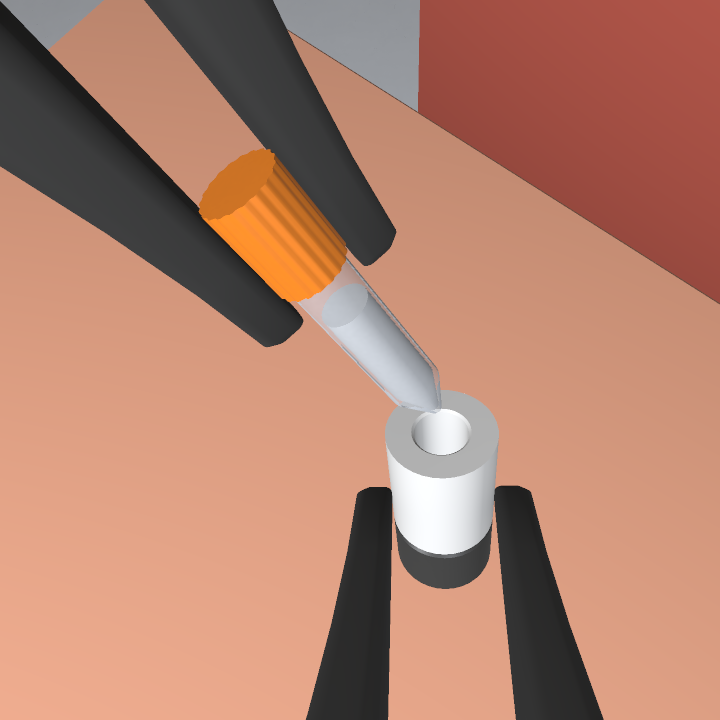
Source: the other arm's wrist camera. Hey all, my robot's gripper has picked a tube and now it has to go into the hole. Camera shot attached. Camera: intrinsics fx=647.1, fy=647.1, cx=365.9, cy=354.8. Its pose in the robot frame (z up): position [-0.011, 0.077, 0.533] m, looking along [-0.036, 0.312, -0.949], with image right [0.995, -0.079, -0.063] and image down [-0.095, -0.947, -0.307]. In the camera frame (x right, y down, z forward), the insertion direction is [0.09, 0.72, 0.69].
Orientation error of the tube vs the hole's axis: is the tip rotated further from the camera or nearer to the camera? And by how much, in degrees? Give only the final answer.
further, 9°

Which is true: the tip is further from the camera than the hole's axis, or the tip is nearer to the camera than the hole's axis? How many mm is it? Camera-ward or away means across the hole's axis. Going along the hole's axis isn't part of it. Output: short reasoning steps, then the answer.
Tip at (435, 407), hole at (441, 431)
Gap along the axis ≈ 4.4 mm
Pushed straight in, it lands at (436, 425)
Its miss has a component of 6.2 px further from the camera
Scale that way ≈ 4.7 px/mm
Offset = 6.2 / 4.7 = 1.3 mm
Answer: further, 1.3 mm

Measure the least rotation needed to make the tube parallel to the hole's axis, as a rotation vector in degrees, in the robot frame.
[-5, 22, -12]

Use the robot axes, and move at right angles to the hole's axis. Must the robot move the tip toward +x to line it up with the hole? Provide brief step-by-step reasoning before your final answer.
Move to the right ≈ 0.8 mm, along [0.99, -0.09, 0.05]
Move further from the camera ≈ -1.3 mm, along [0.10, 0.88, -0.47]
x: 0.8 × 0.99 + -1.3 × 0.1 = 0.7 mm
Answer: yes

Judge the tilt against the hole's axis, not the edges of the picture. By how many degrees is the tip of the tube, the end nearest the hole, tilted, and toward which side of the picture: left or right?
25° to the right

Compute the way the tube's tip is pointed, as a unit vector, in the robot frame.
[0.43, -0.34, -0.84]

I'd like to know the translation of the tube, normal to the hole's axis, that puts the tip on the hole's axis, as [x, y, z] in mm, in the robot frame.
[0.7, -1.2, 0.7]
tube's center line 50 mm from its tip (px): (237, 184)
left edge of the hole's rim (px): (413, 431)
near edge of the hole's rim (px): (441, 453)
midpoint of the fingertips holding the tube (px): (329, 287)
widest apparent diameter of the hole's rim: 55 px
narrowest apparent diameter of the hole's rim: 43 px
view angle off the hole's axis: 39°
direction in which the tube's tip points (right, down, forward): [0.51, 0.54, 0.67]
